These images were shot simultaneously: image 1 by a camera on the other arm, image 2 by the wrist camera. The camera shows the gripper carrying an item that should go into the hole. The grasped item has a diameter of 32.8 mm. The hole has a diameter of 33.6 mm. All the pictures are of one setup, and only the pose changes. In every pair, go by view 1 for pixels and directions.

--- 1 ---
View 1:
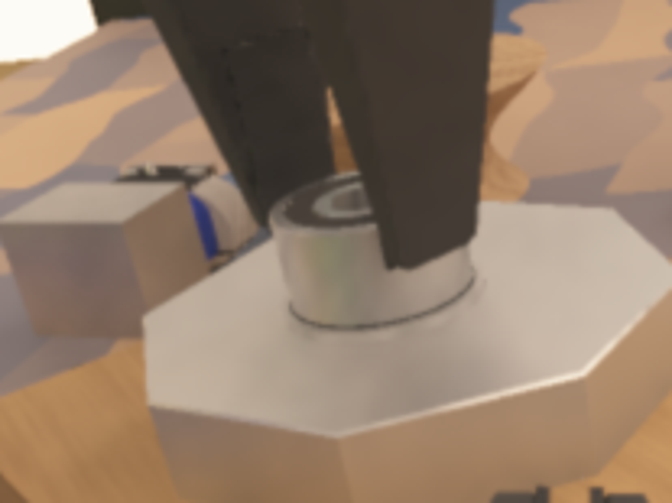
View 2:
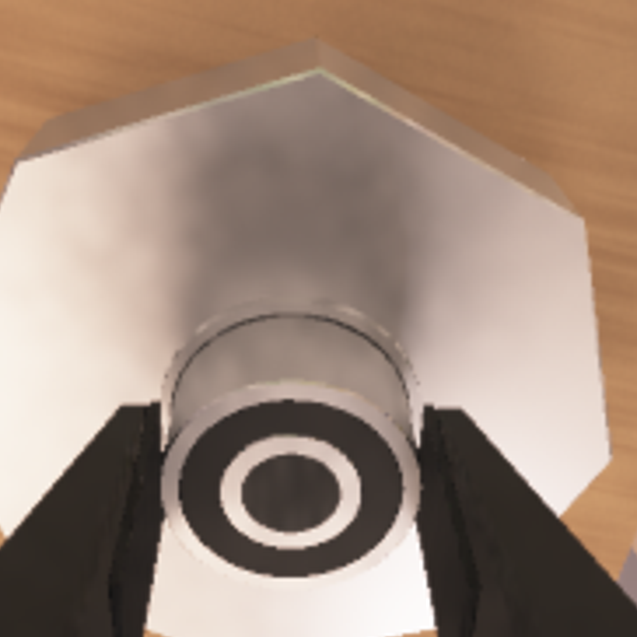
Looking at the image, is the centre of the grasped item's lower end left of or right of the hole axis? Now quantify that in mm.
0 mm
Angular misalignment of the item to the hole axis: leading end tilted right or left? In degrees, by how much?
0.0°
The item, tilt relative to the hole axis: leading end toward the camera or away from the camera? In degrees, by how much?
0.0°
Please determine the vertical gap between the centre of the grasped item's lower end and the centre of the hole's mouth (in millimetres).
1 mm

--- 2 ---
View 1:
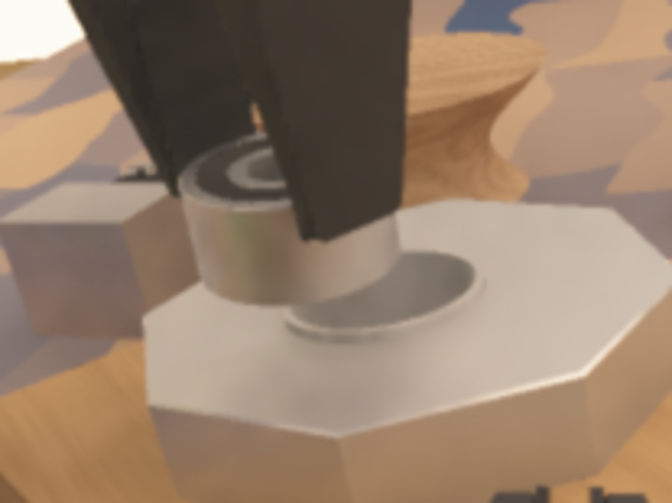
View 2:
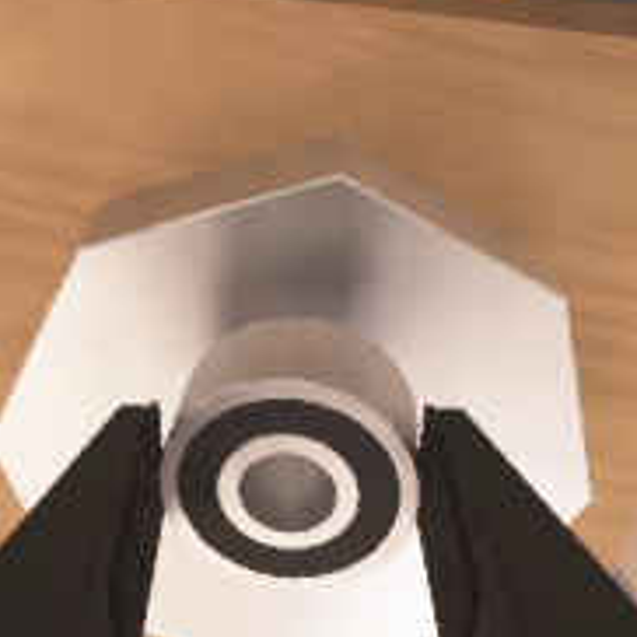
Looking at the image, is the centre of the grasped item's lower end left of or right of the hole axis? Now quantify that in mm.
left, 12 mm
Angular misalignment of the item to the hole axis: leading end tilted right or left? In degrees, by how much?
left, 2.6°
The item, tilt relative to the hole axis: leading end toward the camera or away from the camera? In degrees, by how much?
away, 4.8°
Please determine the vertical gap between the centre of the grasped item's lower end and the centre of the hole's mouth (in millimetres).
12 mm
